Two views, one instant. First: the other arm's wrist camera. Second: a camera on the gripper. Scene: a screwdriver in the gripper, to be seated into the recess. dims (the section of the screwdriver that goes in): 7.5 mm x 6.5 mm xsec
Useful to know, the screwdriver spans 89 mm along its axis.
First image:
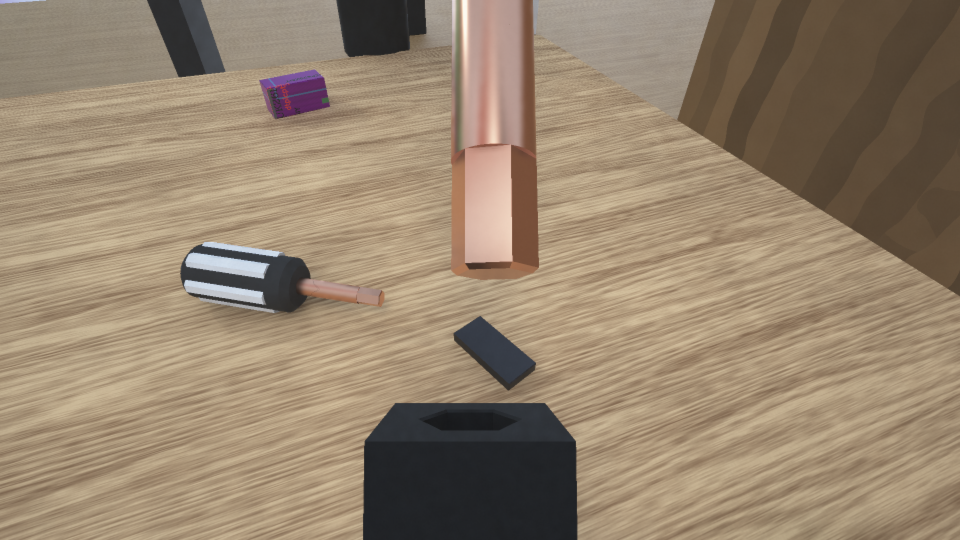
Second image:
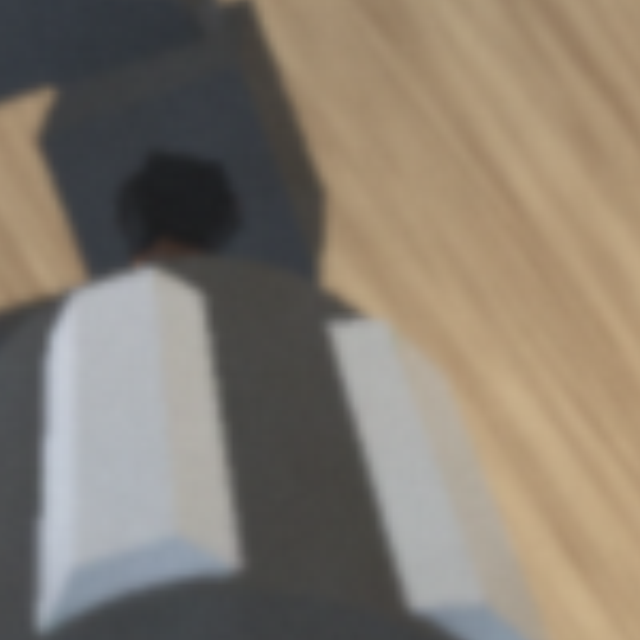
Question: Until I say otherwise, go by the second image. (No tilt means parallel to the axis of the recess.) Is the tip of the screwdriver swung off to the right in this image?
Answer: No.

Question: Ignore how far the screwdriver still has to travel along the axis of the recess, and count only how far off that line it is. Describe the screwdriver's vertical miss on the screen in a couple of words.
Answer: Too far down

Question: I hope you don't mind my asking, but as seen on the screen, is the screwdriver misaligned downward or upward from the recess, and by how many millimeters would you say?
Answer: Downward, 2.0 mm

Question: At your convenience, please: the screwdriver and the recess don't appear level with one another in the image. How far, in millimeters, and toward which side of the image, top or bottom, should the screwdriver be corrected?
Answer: Toward the top, 2.0 mm

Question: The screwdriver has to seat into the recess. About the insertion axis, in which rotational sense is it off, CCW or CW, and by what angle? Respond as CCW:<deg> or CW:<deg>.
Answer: CW:11

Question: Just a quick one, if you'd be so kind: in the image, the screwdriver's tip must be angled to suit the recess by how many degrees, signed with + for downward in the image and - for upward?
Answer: -2°

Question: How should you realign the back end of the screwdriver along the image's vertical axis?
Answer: Tilt it down

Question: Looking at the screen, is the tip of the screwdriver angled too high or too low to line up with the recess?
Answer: Too low
